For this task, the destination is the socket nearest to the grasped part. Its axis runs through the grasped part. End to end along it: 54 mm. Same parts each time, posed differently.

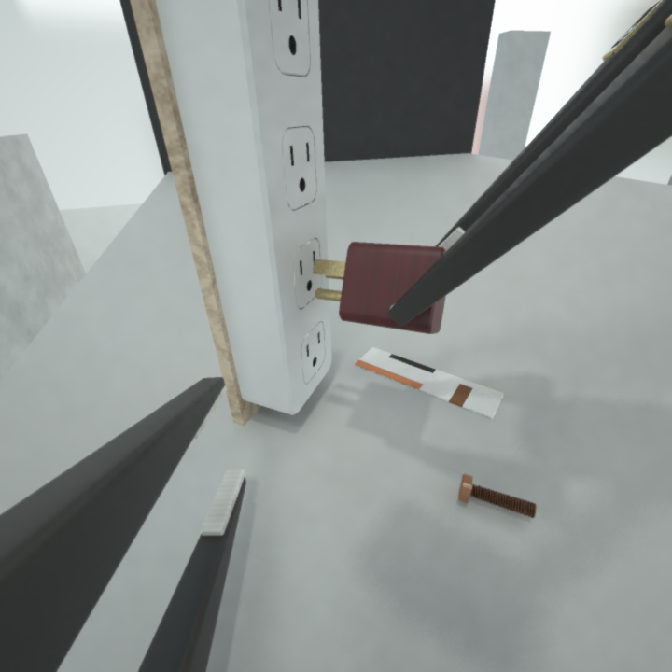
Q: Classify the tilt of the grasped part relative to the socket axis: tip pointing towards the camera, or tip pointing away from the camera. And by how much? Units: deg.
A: 2.0° away
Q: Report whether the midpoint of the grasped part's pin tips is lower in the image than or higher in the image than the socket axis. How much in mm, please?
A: 2.3 mm lower
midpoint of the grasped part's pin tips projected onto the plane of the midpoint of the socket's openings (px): (308, 278)
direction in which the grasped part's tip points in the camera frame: [-0.91, -0.16, 0.39]

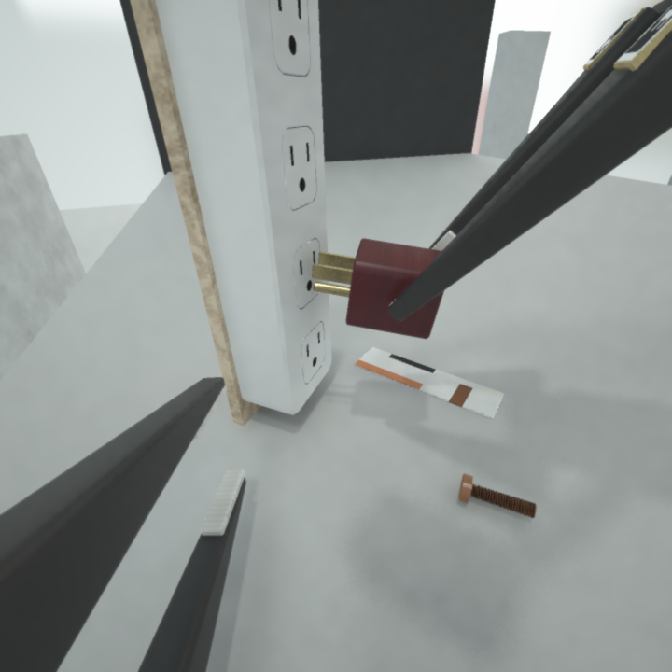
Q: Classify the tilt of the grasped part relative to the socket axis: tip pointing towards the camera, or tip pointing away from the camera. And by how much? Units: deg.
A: 15.8° towards
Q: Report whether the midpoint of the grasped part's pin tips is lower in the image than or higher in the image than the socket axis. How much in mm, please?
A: 0.0 mm
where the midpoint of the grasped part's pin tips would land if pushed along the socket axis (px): (308, 273)
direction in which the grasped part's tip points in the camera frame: [-0.98, -0.18, 0.08]
